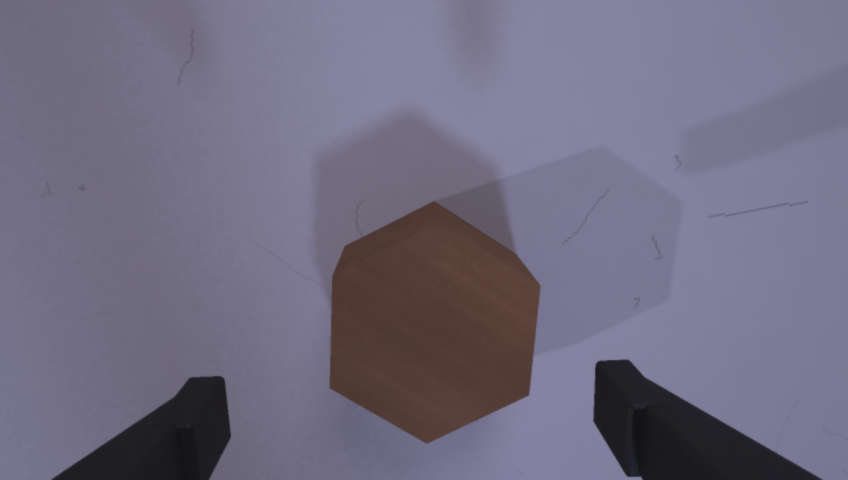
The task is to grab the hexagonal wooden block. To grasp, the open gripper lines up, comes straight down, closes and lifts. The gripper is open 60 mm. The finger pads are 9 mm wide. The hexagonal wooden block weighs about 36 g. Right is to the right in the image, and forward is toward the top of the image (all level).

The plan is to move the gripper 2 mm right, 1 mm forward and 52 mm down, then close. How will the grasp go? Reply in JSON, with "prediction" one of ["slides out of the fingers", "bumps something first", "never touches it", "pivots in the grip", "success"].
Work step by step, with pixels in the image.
Open fingertips: (298, 301) and (537, 292)
Their height above the table: 19 mm
Way in: clear.
The fingers overlap it by 11 mm from their tips.
Width at the pads: 48 mm
Once gripped, the pads press on it head-on.
Weight: about 36 g
Center of mass: (430, 315), 7 mm horizontally from the middle of where it's gripped
The pads can hold that.
Answer: {"prediction": "success"}

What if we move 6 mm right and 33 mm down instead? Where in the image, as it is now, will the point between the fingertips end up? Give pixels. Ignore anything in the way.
(439, 325)

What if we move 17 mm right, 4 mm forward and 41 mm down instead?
(485, 295)

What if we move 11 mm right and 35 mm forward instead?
(486, 186)
